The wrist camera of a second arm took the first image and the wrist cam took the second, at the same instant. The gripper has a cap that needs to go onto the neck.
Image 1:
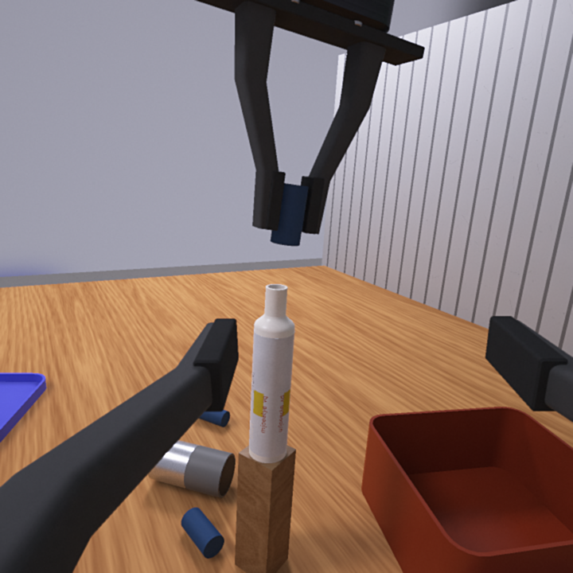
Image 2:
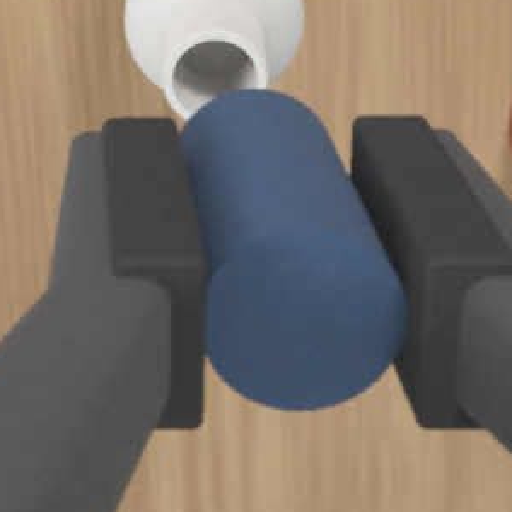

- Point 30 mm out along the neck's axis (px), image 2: (218, 188)
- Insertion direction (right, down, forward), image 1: [-0.06, 0.96, 0.26]
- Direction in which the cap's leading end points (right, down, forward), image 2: [0.03, -0.29, 0.96]
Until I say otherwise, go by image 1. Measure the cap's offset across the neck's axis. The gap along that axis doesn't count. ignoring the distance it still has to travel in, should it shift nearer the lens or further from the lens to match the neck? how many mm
nearer the lens, 1.4 mm
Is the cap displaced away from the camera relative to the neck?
Yes
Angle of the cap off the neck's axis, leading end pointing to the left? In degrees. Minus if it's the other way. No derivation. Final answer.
5
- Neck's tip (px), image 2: (215, 80)
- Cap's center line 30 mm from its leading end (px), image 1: (293, 186)
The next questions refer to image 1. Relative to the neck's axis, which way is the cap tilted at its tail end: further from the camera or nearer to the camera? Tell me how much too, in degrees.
Further, 2°
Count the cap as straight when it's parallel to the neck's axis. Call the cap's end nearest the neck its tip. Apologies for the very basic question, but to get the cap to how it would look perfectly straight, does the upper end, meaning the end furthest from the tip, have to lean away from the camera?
No
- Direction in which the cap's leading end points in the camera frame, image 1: [-0.14, 0.96, 0.22]
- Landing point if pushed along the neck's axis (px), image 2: (245, 81)
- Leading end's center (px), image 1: (284, 243)
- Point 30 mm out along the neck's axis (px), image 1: (279, 232)
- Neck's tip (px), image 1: (276, 286)
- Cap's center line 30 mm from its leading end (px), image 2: (300, 314)
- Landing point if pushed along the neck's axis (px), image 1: (282, 286)
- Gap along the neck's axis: 23.8 mm
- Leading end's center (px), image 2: (252, 164)
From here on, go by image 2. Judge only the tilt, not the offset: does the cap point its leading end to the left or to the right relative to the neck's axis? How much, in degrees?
Left, 5°
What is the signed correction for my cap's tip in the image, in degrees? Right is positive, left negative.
5°
